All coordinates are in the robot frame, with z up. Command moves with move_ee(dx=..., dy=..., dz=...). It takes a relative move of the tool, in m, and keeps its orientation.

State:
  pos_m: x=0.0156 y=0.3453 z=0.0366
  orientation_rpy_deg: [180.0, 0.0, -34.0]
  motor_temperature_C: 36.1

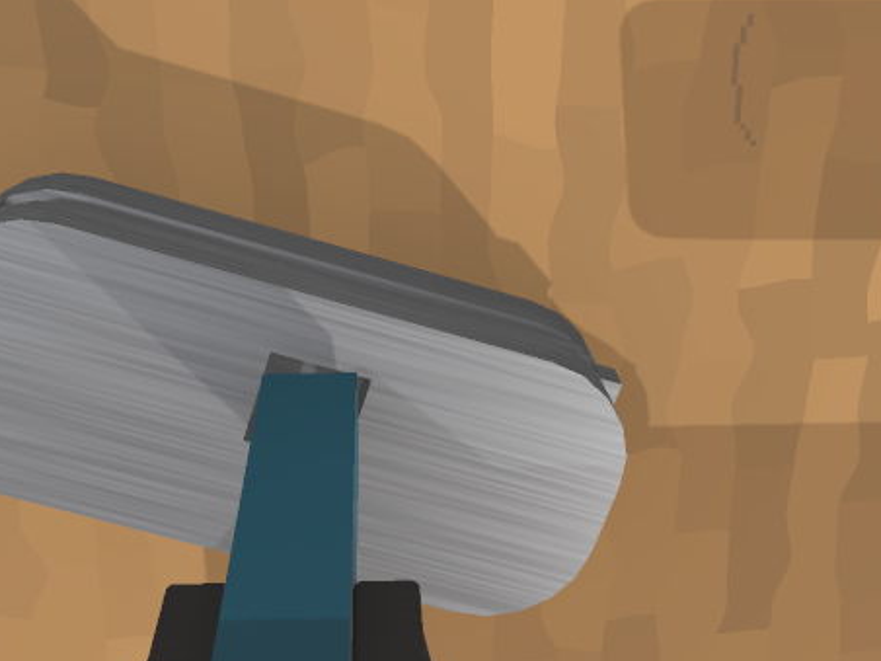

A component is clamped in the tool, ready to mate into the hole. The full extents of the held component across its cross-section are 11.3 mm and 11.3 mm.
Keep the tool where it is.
move_ee(dx=0.0000, dy=0.0000, dz=0.0000)
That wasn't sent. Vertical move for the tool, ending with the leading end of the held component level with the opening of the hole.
move_ee(dx=0.0000, dy=0.0000, dz=-0.0014)
